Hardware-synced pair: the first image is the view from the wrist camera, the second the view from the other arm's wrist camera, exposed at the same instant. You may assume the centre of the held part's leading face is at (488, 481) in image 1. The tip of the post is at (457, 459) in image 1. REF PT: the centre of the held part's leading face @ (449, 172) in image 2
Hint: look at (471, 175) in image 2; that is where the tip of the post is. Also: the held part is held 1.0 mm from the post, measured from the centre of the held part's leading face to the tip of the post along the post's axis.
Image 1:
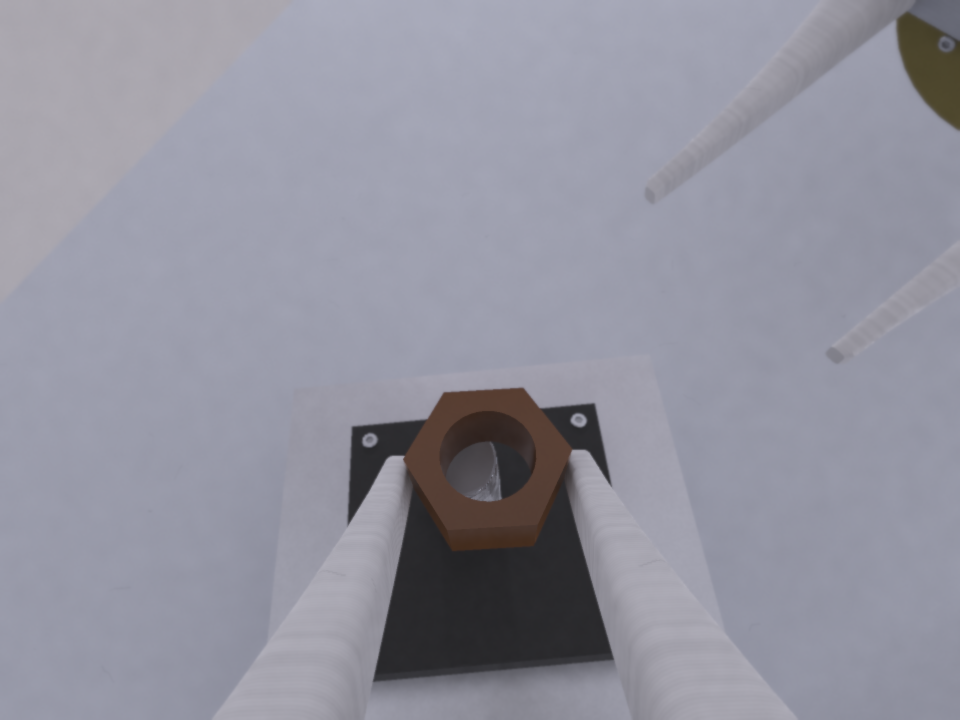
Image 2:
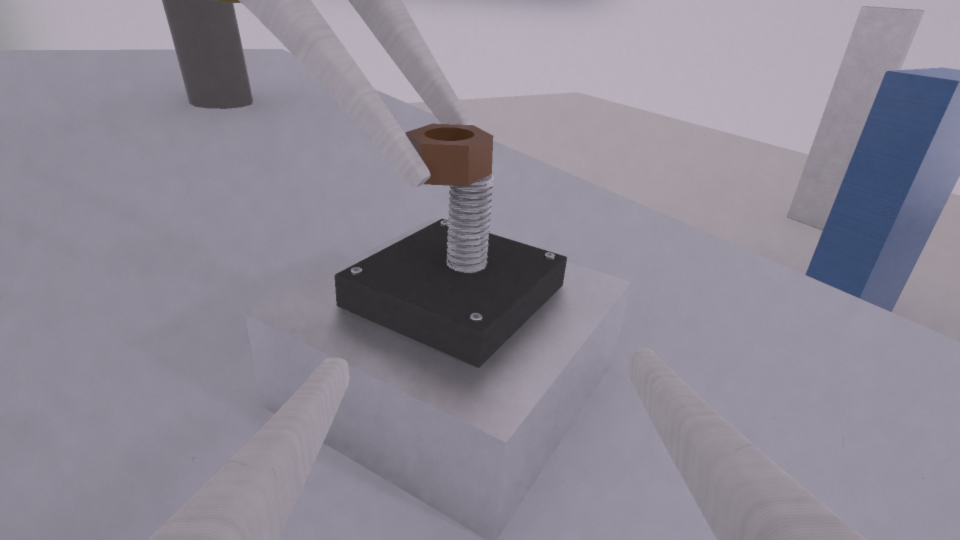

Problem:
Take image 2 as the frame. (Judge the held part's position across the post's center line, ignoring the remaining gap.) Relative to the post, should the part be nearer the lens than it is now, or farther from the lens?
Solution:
Farther
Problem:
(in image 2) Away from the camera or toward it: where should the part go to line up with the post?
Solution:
Away from it
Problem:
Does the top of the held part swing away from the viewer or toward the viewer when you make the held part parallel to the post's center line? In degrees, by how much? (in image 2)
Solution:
1.1° away
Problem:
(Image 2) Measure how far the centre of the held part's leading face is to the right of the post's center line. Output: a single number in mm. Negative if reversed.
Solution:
-7.9
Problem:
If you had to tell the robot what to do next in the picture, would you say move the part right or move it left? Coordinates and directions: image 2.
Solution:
I'd say move it right.
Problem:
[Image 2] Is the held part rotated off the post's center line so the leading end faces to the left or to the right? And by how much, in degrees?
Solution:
2.2° right
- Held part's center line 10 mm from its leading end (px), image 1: (488, 462)
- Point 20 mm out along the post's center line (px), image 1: (447, 412)
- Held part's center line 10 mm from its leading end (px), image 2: (449, 144)
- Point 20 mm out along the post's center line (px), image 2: (475, 117)
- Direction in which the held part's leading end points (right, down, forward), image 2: [-0.03, 0.87, 0.49]
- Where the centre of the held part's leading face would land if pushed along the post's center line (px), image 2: (449, 175)
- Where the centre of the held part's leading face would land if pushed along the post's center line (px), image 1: (488, 483)
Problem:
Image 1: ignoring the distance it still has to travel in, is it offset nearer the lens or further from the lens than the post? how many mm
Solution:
nearer the lens, 6.2 mm
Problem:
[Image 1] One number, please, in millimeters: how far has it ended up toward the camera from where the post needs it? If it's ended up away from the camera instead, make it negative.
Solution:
+6.2 mm
